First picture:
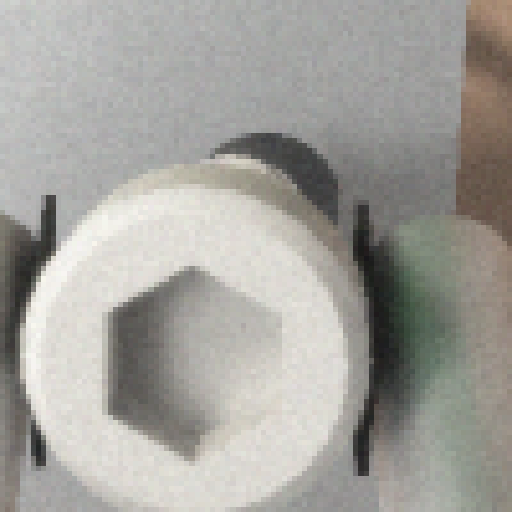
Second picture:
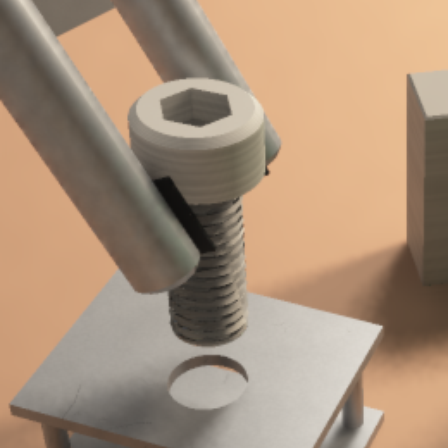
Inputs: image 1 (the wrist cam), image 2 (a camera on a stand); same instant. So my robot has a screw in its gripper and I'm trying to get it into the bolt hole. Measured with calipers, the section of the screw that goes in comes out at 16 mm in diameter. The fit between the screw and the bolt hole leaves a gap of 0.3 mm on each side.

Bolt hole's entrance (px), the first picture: [264, 210]
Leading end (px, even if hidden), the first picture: [234, 231]
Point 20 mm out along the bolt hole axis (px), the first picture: [270, 247]
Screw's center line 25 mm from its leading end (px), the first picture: [218, 284]
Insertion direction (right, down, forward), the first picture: [0.01, -0.15, 0.99]
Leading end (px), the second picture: [209, 325]
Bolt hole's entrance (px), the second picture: [207, 381]
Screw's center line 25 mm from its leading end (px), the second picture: [203, 225]
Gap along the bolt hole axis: 13.2 mm
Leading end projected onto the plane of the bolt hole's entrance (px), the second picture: [215, 371]
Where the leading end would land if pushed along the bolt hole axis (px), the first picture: [233, 208]

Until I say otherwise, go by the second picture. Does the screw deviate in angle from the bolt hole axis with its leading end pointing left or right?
Left

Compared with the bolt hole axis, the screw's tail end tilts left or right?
Right

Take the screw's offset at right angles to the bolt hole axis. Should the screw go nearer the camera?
Yes

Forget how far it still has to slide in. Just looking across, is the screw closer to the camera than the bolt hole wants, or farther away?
farther away

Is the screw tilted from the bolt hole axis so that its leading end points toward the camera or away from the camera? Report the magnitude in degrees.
Toward, 3.4°

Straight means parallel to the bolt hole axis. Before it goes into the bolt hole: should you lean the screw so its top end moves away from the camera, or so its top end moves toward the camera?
toward
